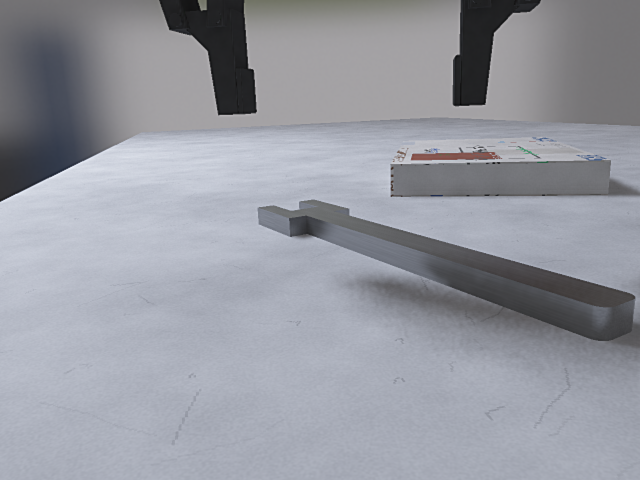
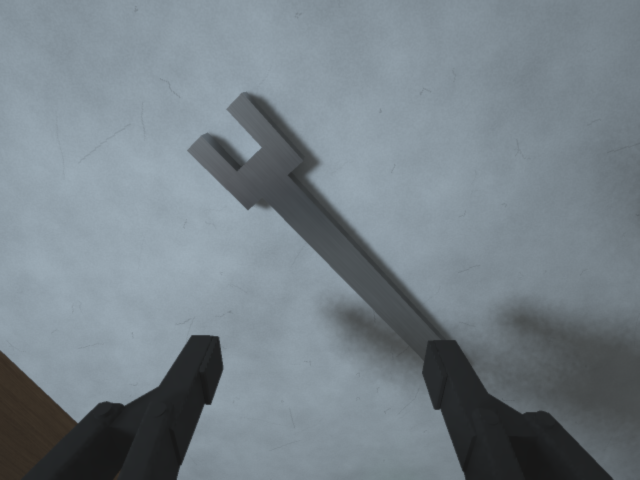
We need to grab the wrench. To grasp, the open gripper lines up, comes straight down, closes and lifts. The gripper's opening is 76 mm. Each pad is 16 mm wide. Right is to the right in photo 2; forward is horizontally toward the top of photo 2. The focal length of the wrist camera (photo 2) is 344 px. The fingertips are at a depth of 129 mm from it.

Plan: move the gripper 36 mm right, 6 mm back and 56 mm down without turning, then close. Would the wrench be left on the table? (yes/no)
no

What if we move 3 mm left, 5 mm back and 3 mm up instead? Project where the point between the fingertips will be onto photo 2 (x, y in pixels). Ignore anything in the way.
(315, 370)

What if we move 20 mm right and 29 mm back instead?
(370, 408)

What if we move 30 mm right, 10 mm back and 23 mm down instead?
(389, 335)

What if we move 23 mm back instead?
(322, 398)
